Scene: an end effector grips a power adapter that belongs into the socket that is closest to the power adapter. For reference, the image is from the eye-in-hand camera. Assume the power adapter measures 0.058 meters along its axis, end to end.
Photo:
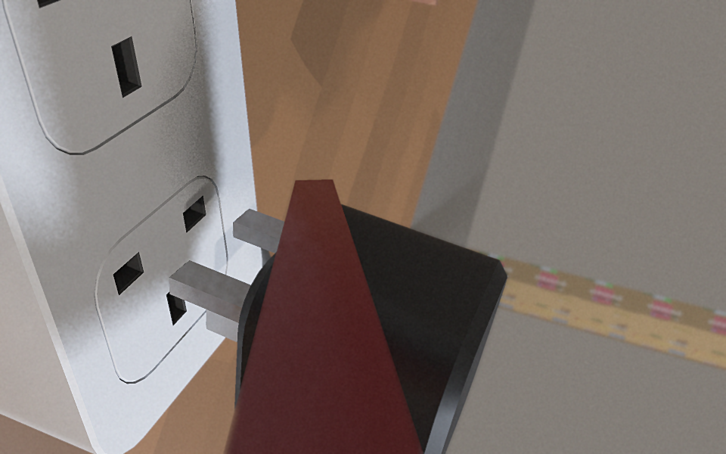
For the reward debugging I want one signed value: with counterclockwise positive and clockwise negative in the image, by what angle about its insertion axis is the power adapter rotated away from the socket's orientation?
-4°
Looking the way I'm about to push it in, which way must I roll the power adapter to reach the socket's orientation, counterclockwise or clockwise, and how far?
Counterclockwise, 4°.
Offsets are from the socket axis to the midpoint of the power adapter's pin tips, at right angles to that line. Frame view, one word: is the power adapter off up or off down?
up
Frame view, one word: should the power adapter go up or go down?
down
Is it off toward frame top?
Yes
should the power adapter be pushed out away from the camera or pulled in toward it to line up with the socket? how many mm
pulled in toward the camera, 1 mm
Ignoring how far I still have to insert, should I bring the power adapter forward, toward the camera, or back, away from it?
I should bring it forward.
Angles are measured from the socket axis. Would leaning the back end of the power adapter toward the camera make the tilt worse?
No
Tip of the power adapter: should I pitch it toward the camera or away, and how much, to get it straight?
Away, 4°
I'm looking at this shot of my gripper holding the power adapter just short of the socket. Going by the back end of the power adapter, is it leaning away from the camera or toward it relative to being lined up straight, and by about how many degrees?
Away from the camera, 4°
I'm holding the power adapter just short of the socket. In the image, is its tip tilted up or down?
Up
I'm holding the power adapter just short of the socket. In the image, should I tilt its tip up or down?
Down
